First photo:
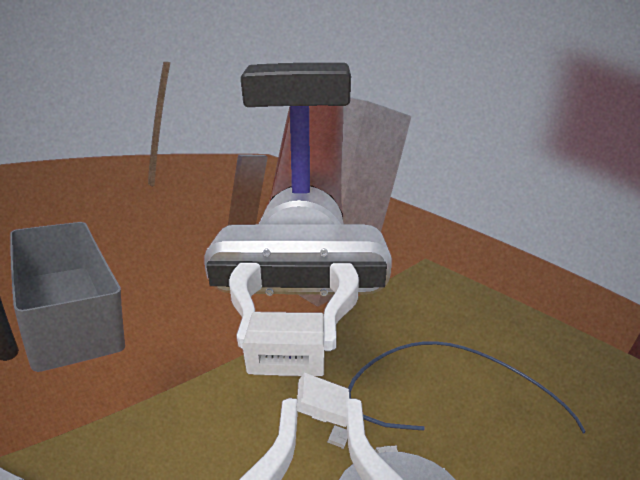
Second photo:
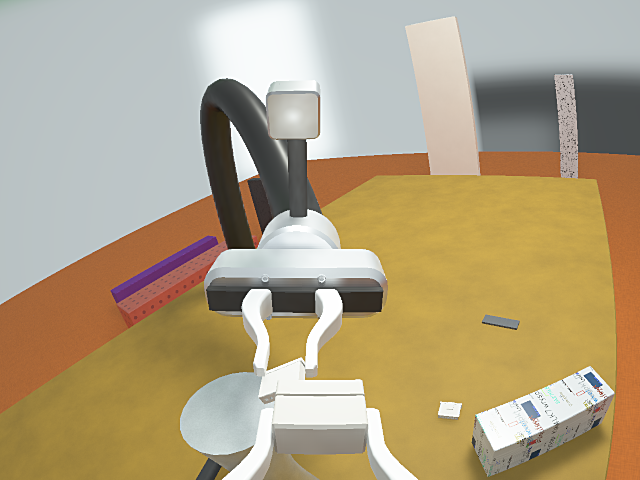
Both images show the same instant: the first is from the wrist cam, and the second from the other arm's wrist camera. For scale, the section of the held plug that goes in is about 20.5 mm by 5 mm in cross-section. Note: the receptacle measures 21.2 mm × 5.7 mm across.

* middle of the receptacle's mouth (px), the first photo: (283, 360)
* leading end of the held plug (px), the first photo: (323, 384)
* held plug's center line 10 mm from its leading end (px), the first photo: (324, 402)
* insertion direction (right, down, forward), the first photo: [0.01, -0.38, 0.92]
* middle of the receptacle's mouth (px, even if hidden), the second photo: (320, 395)
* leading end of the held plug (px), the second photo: (280, 394)
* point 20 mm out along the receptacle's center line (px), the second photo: (320, 364)
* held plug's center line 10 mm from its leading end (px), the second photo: (282, 379)
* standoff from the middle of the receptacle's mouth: 0.7 cm
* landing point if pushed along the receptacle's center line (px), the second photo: (279, 406)
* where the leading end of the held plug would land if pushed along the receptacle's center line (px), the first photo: (323, 372)

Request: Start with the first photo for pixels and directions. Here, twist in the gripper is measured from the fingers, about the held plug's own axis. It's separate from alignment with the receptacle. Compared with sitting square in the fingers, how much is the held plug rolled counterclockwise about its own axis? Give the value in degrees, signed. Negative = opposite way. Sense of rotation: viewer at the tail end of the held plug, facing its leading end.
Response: -29

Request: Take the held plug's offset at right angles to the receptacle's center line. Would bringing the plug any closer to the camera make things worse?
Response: No

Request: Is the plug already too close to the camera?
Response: No

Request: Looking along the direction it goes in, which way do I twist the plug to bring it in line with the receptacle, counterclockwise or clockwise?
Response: Twist it 29° counterclockwise.

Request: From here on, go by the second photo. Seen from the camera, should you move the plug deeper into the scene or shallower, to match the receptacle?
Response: Shallower

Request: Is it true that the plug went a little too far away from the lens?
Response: Yes
